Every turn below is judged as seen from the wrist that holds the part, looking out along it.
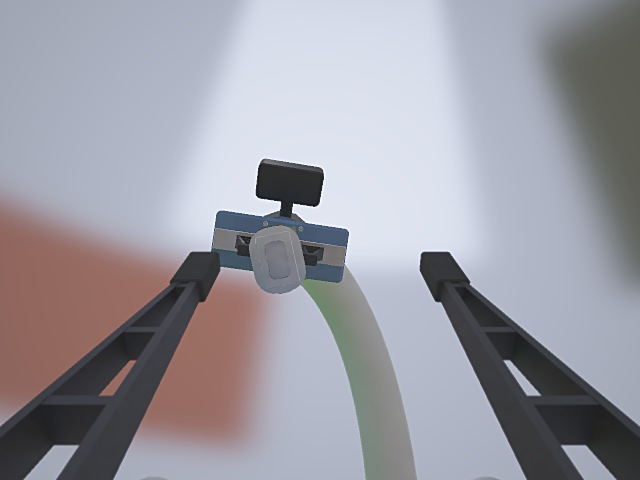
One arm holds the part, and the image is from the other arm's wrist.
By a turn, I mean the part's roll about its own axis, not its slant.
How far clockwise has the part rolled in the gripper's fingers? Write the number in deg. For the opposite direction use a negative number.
21
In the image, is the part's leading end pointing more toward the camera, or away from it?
toward
